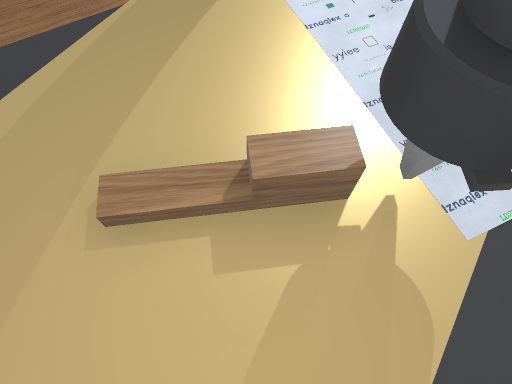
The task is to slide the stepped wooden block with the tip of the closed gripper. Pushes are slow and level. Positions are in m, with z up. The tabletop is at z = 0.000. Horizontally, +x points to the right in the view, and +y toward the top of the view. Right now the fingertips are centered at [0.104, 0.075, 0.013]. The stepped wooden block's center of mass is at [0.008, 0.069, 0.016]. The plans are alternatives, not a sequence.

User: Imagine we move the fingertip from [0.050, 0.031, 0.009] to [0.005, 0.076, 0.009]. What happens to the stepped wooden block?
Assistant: It slides, and turns counterclockwise by about 10° (seen from above).

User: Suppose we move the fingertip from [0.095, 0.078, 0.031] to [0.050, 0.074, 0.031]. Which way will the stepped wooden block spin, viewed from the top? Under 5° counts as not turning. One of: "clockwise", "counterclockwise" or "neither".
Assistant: neither

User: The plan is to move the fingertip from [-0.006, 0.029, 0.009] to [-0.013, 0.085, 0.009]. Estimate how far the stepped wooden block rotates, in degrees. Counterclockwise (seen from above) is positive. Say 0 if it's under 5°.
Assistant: -32

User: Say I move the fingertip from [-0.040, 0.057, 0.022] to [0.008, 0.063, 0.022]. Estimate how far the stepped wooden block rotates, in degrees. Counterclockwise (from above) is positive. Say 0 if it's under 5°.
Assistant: 0

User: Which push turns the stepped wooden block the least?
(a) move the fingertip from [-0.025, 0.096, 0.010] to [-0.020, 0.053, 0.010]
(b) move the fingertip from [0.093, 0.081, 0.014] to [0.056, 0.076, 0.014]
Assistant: (b)

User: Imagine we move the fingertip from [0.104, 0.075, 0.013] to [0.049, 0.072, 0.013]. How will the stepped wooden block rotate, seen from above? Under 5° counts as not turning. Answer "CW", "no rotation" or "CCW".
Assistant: no rotation

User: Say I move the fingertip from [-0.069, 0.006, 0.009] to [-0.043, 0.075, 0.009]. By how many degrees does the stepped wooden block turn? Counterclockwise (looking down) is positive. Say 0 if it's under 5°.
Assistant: -22

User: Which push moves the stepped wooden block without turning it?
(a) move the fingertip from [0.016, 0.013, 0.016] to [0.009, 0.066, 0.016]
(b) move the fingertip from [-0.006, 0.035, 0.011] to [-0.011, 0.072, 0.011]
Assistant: (a)

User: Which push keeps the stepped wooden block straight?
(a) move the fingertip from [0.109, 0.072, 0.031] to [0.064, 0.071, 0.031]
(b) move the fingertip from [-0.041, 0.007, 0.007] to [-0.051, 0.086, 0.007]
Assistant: (a)

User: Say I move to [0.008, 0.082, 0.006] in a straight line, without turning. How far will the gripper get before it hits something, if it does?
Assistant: About 0.030 m
